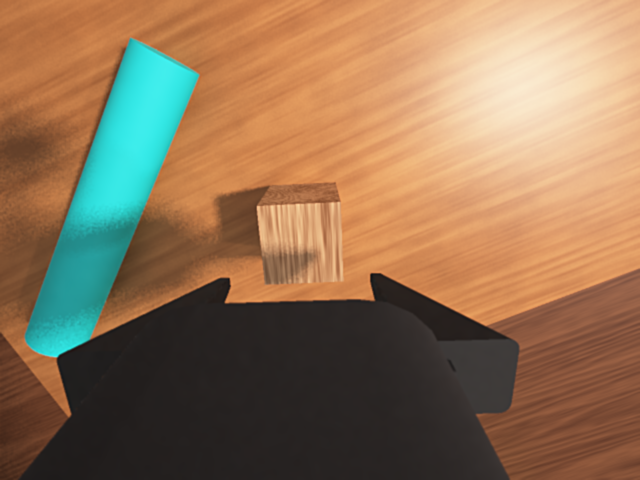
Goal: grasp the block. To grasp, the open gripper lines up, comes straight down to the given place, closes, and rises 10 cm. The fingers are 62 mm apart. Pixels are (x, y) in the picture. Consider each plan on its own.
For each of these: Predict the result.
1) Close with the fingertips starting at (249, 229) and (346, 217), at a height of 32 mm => It's held firmly, and lifts cleanly.
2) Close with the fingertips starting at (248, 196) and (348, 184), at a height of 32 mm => It's held firmly, and lifts cleanly.
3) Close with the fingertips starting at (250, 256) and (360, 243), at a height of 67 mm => The fingers miss it, and close on air.
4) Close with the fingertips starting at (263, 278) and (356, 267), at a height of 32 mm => A finger catches its edge, and pushes it aside.
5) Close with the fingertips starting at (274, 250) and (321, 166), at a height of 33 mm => A finger hits the block on the way in.
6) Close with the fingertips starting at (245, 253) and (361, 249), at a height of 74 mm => The fingers miss it, and close on air.
